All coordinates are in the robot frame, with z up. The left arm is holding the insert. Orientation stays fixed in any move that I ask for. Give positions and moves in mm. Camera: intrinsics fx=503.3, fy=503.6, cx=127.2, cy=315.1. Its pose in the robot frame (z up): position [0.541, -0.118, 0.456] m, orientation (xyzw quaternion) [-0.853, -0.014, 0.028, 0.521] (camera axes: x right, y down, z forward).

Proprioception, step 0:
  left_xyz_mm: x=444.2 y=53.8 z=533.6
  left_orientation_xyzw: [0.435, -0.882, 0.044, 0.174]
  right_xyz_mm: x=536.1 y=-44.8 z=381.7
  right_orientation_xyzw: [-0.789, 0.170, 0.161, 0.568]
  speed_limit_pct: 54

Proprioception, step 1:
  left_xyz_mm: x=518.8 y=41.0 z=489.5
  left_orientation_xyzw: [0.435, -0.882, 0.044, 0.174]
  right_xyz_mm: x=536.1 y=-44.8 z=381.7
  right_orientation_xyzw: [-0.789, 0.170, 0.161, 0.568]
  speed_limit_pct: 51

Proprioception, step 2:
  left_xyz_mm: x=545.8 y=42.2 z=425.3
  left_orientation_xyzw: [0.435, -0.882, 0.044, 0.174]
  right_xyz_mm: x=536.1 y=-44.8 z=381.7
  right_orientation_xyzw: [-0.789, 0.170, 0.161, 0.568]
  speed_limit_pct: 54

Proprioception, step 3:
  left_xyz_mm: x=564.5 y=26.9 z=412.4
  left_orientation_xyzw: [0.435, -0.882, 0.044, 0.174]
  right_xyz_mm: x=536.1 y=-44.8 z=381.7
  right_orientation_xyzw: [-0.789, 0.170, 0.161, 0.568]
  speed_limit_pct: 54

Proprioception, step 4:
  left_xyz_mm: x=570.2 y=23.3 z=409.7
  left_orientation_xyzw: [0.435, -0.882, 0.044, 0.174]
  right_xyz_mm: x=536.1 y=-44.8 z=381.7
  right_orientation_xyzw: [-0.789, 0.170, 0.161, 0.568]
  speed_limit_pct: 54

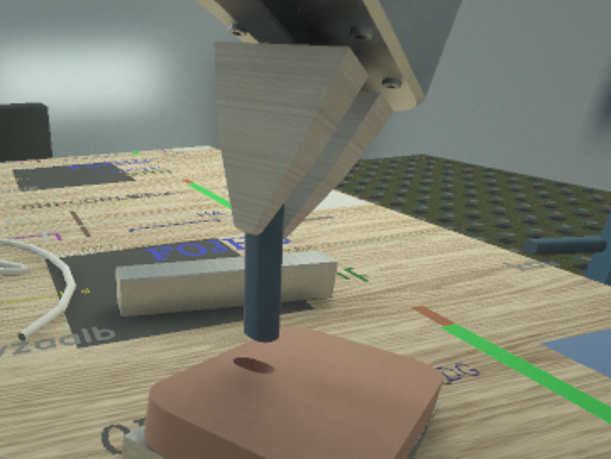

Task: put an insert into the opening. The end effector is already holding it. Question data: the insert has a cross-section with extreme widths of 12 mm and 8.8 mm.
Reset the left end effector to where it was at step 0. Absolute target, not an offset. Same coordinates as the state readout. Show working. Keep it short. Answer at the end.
Now at x=570.2 y=23.3 z=409.7
Move by x=-126.0 y=30.5 z=123.9
x: 570.2 - 126.0 = 444.2
y: 23.3 + 30.5 = 53.8
z: 409.7 + 123.9 = 533.6
Answer: x=444.2 y=53.8 z=533.6
